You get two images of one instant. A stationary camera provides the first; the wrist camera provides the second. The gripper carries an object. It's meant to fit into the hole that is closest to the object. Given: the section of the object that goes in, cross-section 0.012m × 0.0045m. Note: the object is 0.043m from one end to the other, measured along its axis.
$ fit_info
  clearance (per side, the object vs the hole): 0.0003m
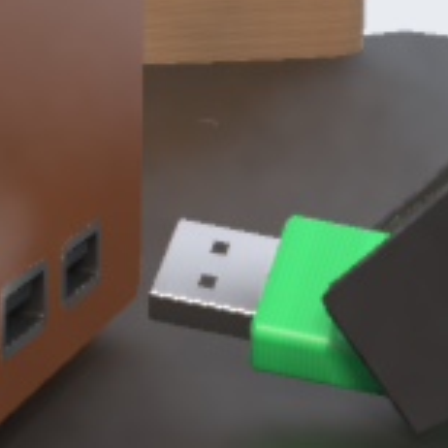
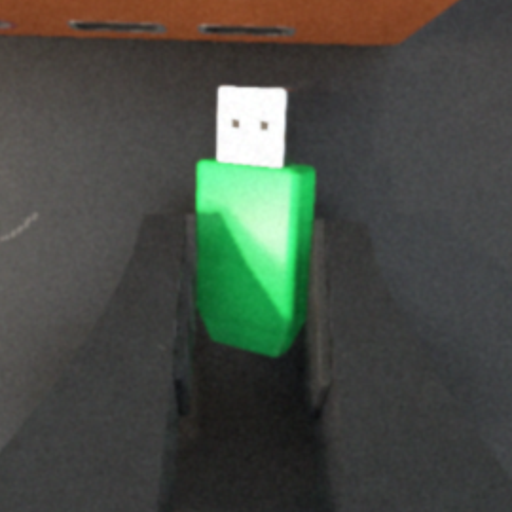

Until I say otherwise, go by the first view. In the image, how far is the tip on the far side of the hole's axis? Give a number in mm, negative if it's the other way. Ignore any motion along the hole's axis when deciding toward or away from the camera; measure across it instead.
2.1
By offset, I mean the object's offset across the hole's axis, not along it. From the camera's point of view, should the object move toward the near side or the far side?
Toward the near side.
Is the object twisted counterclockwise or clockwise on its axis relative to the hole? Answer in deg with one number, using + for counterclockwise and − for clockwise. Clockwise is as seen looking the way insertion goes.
32
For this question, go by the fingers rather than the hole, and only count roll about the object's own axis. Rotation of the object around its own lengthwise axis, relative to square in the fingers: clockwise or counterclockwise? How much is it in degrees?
32 deg counterclockwise
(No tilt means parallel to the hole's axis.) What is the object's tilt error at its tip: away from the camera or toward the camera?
The tip is off by 2° toward the camera.
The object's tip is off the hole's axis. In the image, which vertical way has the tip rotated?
Up
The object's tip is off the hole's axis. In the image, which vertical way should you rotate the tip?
Down
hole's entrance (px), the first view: [81, 264]
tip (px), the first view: [163, 268]
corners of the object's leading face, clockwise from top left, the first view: [178, 217], [178, 245], [148, 320], [147, 292]
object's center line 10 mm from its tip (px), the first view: [251, 286]
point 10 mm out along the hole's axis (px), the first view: [170, 271]
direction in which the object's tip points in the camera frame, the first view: [-0.98, -0.20, 0.05]
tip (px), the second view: [258, 87]
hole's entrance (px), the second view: [246, 30]
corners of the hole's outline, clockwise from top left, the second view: [204, 26], [288, 28], [285, 34], [206, 32]
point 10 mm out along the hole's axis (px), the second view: [244, 95]
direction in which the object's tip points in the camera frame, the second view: [0.03, -0.98, -0.22]
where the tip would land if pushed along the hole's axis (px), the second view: [259, 31]
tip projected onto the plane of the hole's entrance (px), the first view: [86, 262]
